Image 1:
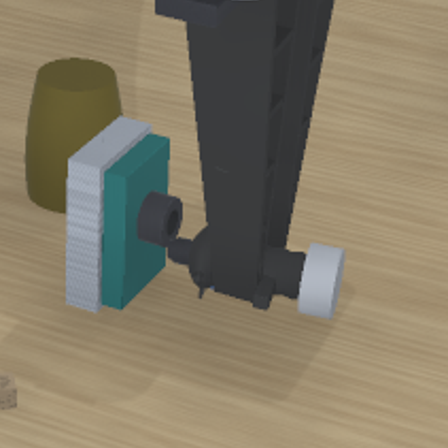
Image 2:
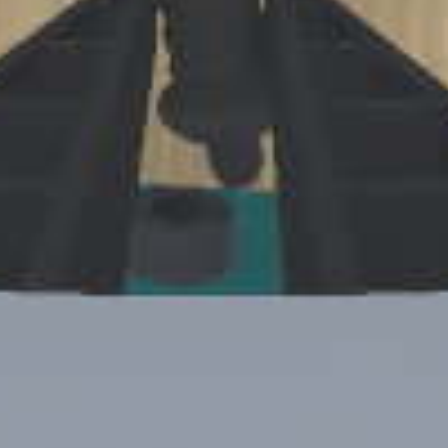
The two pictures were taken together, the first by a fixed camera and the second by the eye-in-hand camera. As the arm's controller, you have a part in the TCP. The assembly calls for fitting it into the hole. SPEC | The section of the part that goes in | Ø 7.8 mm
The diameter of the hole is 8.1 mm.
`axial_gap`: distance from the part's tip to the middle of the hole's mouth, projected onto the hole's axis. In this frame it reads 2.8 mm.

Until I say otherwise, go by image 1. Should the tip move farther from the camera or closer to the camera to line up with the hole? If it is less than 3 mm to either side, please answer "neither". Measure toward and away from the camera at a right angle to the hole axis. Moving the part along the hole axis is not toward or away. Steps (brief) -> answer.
Image 1: tip at (168, 248), hole at (172, 222)
Image 2: tip at (239, 181), hole at (178, 207)
Let g be the gap along the axis, d the offset away from image 1's camera, and s the offset downward in image 1
s ≈ 7.6 mm
In image 1 it looks 0.9 mm out along the axis: 0.93 g + 0.37 d = 0.9
In image 2 it looks 8.3 mm across the axis (right is positive): -0.8 d + 0.6 s = 8.3
Solving: g = 2.8 mm, d = -4.7 mm
Answer: Farther
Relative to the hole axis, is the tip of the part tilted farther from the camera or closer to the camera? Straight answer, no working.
Closer
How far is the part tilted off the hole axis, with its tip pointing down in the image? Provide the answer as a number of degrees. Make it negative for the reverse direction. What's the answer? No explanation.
4
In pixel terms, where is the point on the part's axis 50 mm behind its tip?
(336, 284)
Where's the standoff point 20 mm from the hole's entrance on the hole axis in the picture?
(233, 239)
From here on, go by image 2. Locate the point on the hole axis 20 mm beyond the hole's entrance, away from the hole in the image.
(182, 72)
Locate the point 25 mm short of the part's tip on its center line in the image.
(211, 10)
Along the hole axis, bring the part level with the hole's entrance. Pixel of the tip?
(238, 199)
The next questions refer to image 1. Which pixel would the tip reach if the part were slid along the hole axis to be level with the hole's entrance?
(160, 245)
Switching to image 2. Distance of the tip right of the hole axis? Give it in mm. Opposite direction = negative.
8.2
